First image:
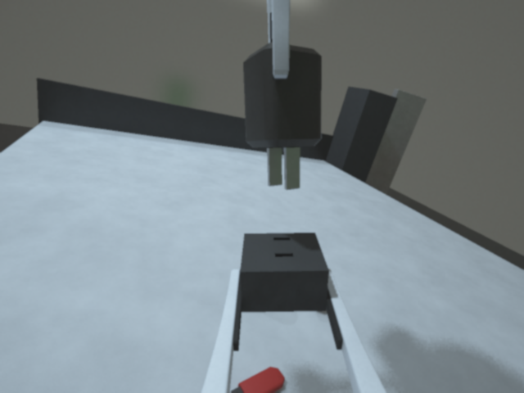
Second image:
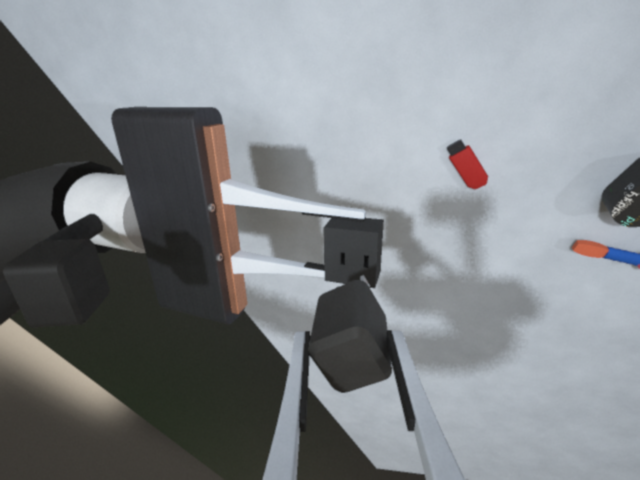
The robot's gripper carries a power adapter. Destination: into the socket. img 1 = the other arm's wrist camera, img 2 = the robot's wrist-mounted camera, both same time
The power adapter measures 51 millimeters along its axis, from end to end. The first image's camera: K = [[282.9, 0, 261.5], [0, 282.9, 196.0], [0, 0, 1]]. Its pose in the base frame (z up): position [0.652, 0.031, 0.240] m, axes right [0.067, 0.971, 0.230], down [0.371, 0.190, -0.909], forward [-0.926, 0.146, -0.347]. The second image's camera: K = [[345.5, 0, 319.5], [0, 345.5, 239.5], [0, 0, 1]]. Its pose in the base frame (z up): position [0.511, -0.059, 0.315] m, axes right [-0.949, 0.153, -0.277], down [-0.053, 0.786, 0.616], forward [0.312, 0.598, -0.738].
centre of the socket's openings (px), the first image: (282, 246)
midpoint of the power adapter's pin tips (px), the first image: (283, 187)
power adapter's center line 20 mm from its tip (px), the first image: (282, 136)
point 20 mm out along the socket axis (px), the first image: (283, 202)
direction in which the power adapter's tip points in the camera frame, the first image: [0.03, 0.98, 0.18]
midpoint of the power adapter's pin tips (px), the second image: (352, 286)
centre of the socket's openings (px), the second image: (354, 260)
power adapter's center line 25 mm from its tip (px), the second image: (351, 319)
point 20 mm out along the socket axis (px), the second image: (345, 279)
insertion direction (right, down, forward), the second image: [0.31, -0.40, 0.86]
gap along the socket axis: 25 mm
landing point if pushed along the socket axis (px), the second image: (363, 261)
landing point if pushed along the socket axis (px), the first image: (282, 240)

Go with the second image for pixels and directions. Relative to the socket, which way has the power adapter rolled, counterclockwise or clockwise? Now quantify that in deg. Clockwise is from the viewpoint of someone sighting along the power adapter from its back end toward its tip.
29 degrees counterclockwise

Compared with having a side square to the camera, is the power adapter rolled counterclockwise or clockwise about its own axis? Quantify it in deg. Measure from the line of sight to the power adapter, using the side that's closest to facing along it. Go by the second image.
29 degrees counterclockwise

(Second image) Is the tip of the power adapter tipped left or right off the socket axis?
left

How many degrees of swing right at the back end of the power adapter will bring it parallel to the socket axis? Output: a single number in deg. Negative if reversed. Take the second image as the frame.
-11

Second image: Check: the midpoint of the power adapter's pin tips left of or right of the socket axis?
right

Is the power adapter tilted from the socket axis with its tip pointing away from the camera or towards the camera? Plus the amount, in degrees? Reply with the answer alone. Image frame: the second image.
5 degrees away

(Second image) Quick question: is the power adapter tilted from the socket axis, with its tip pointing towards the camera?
no

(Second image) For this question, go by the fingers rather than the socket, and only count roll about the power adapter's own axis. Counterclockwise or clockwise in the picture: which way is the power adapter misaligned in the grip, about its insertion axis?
counterclockwise

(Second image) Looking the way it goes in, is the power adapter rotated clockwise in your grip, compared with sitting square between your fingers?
No

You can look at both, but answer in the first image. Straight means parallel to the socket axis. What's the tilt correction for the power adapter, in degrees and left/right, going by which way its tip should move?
2° left

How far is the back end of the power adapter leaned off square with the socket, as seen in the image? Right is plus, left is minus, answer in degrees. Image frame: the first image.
-2°

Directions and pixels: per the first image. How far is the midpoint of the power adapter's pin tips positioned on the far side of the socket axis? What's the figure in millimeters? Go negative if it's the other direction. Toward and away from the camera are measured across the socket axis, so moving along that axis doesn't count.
5
